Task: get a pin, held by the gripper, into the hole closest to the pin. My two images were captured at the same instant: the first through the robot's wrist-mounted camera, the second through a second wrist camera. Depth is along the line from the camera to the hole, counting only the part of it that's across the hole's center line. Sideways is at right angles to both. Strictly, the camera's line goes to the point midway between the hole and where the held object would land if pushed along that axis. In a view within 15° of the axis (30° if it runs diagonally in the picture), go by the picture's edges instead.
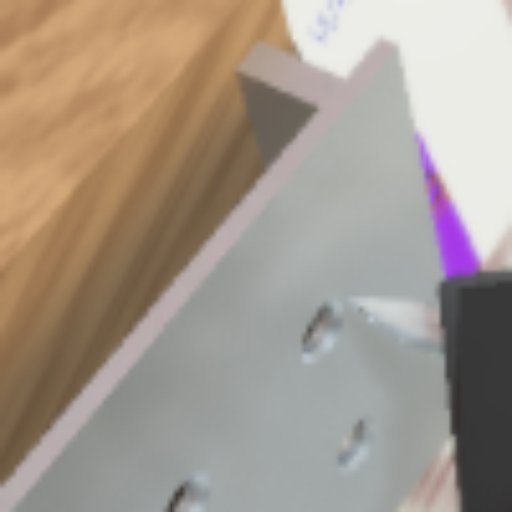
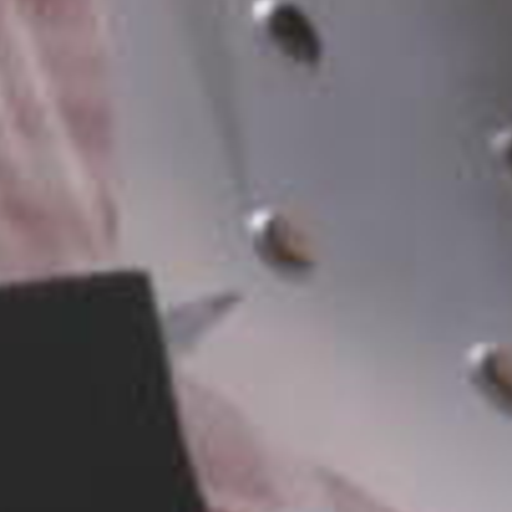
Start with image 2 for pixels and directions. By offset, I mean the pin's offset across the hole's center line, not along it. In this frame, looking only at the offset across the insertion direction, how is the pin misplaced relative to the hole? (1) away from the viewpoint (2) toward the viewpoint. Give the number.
1
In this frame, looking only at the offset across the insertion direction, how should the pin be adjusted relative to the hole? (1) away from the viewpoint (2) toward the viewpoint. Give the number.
2
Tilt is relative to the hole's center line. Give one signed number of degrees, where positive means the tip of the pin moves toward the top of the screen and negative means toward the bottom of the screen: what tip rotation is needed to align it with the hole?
7
